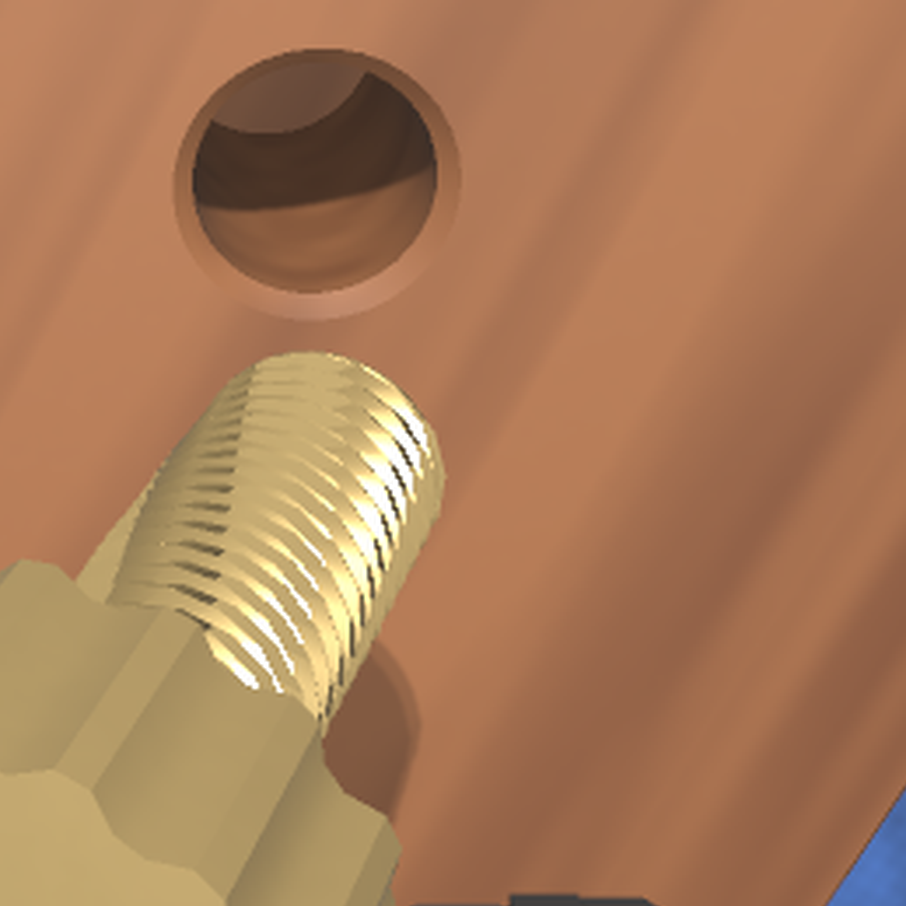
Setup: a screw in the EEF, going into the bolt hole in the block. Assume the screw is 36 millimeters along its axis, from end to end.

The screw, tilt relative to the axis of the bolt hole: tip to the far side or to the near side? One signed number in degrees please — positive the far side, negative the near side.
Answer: +7
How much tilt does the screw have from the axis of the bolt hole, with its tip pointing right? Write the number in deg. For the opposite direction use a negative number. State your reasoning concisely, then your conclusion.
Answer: Tip at [321, 463]
20 mm back along its center line: [130, 765]
If it were straight, that would be at [405, 798]
The difference has a component of 257.1 px left
At about 39.63 px/mm, that's 257.1 / 39.63 = 6.5 mm
Its rear end leans asin(6.5 / 20) = 19° that way, so its tip points right
Answer: +19
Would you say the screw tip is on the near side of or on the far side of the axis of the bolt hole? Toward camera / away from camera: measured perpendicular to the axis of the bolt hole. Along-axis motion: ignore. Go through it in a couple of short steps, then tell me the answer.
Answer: Tip at [321, 463], bolt hole at [317, 186]
Gap along the axis ≈ 20.5 mm
Pushed straight in, it lands at [263, 234]
Its miss has a component of 31.3 px to the far side
Scale that way ≈ 25.02 px/mm
Offset = 31.3 / 25.02 = 1.3 mm
Answer: Far side
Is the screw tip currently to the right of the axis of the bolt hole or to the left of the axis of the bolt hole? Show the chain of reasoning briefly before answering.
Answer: Tip at [321, 463], bolt hole at [317, 186]
Gap along the axis ≈ 20.5 mm
Pushed straight in, it lands at [263, 234]
Its miss has a component of 64.5 px left
Scale that way ≈ 26.92 px/mm
Offset = 64.5 / 26.92 = 2.4 mm
Answer: Left
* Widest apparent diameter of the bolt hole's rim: 248 px
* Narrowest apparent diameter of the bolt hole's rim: 229 px
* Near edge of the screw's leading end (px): [293, 349]
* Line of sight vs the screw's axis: 27 degrees
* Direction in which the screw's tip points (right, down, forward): [0.34, -0.33, 0.88]
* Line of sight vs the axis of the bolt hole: 21 degrees
